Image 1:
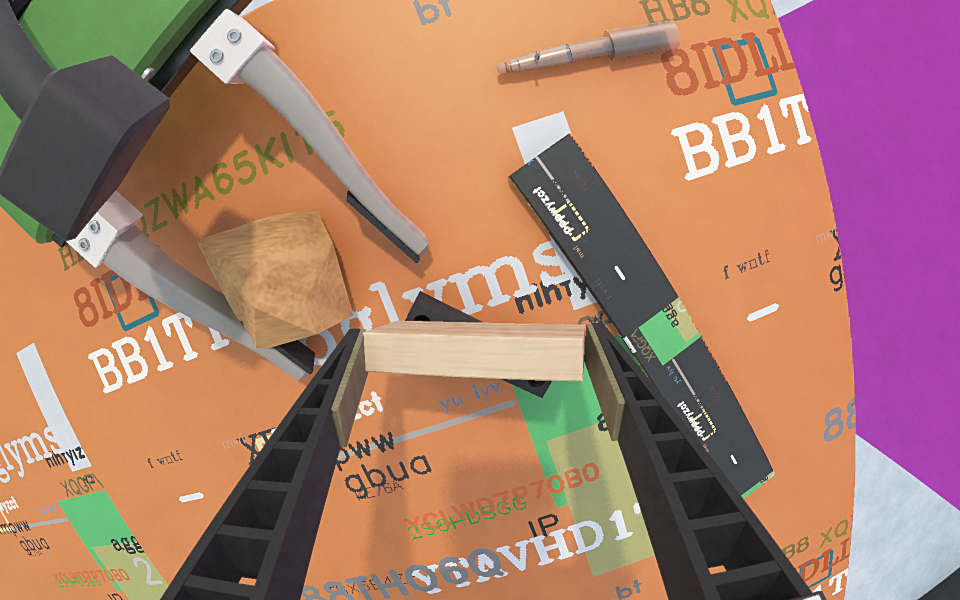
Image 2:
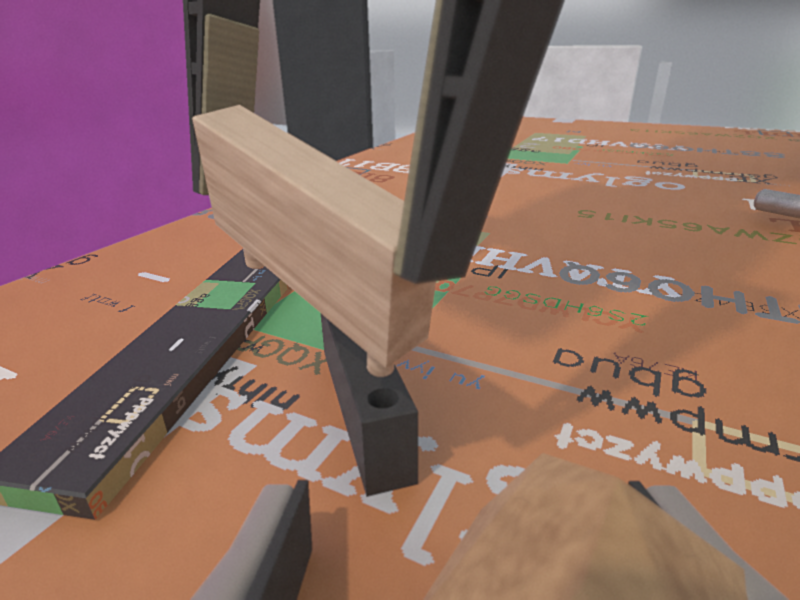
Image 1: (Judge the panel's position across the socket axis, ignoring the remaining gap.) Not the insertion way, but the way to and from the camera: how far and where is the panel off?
8.4 mm too close to the camera
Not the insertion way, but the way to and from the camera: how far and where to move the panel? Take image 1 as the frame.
8.4 mm farther from the camera
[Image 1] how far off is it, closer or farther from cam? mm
closer, 8.4 mm
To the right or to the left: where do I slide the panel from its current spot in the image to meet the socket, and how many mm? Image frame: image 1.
To the left, 5.2 mm
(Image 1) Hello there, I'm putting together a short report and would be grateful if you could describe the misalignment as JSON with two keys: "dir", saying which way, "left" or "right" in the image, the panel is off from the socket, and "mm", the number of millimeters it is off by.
{"dir": "right", "mm": 5.2}
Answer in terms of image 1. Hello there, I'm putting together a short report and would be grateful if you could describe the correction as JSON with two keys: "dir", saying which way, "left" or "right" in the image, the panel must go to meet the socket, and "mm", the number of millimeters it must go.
{"dir": "left", "mm": 5.2}
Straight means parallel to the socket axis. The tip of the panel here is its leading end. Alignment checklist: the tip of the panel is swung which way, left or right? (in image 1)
right
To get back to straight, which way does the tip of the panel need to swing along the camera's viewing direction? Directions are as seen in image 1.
Toward the camera
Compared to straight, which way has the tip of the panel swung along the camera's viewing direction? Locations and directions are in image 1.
Away from the camera
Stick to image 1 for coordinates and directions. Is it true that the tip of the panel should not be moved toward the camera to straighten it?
No
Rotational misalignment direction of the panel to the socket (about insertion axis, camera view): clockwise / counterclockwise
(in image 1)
counterclockwise
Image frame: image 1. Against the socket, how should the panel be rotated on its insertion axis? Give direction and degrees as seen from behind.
Clockwise 28°
